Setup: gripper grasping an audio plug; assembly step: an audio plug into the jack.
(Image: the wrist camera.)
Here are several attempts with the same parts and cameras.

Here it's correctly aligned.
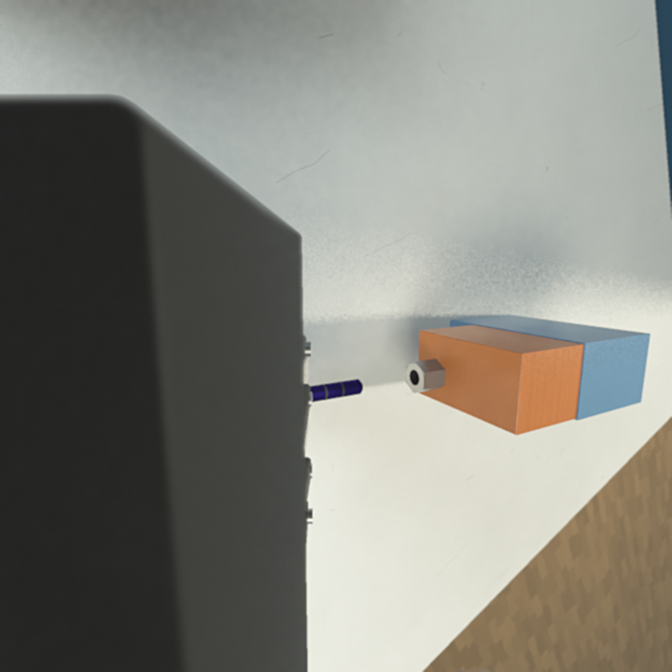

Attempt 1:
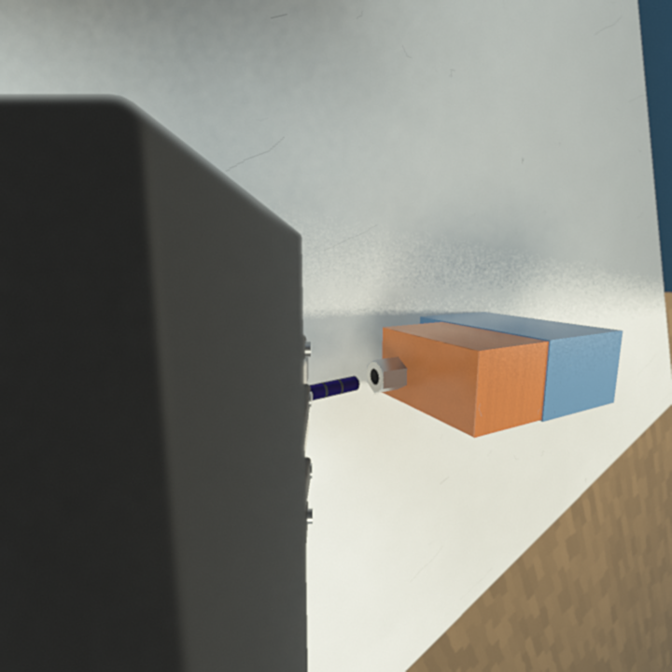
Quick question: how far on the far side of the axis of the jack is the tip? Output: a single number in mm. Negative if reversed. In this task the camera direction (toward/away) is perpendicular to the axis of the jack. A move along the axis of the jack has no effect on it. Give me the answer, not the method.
3
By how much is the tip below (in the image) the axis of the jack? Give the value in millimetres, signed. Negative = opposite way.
1
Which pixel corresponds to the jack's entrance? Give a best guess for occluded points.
(374, 376)
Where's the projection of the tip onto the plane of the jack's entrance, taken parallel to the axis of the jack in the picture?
(371, 380)
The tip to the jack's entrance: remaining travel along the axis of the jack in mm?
7 mm

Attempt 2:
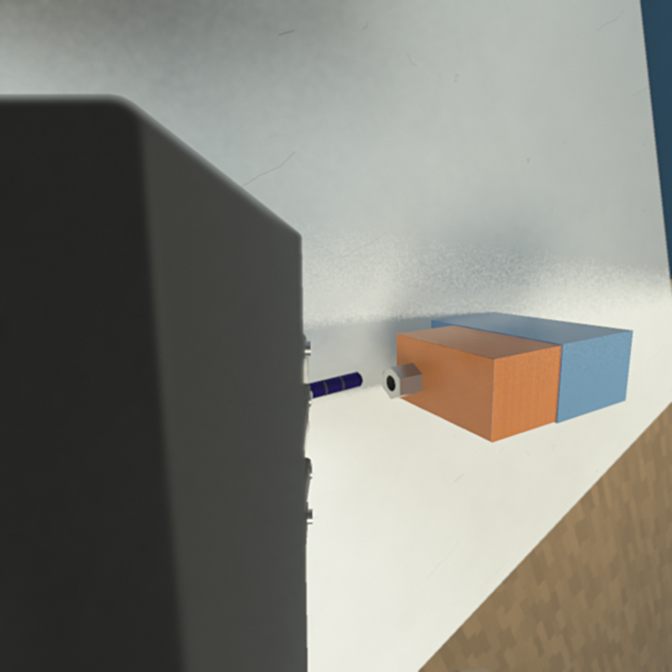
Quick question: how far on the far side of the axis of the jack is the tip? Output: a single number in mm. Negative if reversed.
-3
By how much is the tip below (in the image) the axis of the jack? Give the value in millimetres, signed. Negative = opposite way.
-4
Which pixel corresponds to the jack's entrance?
(390, 383)
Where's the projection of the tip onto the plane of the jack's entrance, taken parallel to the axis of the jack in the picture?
(392, 372)
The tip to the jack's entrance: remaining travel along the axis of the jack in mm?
16 mm
